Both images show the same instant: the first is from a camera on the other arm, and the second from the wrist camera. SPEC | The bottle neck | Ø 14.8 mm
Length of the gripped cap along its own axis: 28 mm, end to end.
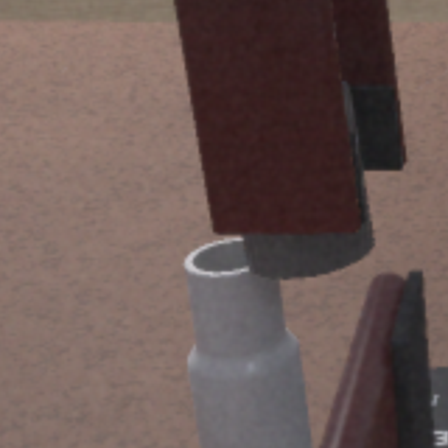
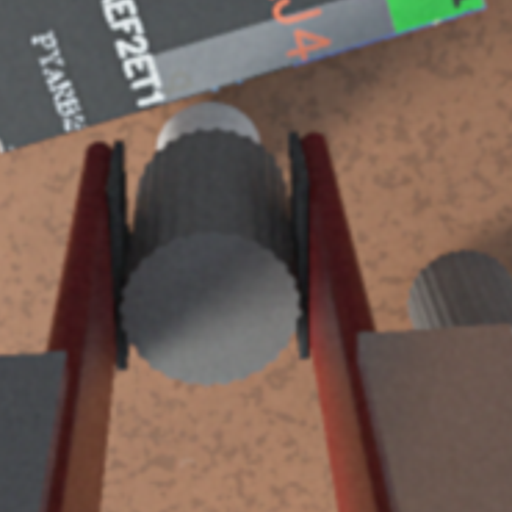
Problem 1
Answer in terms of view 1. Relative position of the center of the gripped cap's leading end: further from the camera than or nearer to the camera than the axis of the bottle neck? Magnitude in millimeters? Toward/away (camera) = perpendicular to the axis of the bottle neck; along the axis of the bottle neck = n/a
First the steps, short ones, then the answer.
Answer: View 1: leading end at (311, 253), bottle neck at (230, 256)
View 2: leading end at (212, 196), bottle neck at (213, 285)
Let g be the gap along the axis, d the offset away from view 1's camera, and s the offset to the right in view 1
s ≈ 13.0 mm
In view 1 it looks -1.6 mm out along the axis: 0.91 g + 0.41 d - 0.01 s = -1.6
In view 2 it looks 0.2 mm across the axis (right is positive): -0.93 d - 0.38 s = 0.2
Solving: g = 0.9 mm, d = -5.5 mm
Answer: nearer, 5.5 mm

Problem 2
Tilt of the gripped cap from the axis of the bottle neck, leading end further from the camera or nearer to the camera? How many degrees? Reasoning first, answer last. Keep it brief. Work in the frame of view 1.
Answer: Leading end at (311, 253)
10 mm back along its center line: (301, 197)
If it were straight, that would be at (305, 198)
The difference has a component of 1.1 px further from the camera
At about 2.33 px/mm, that's 1.1 / 2.33 = 0.5 mm
Its tail end leans asin(0.5 / 10) = 3° that way, so its leading end points nearer to the camera
Answer: nearer, 3 degrees
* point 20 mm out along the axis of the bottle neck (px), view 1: (214, 145)
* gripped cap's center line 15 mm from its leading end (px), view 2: (211, 253)
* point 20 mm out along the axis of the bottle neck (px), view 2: (216, 363)
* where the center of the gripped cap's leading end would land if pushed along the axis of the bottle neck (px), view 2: (212, 194)
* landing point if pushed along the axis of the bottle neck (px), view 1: (312, 257)
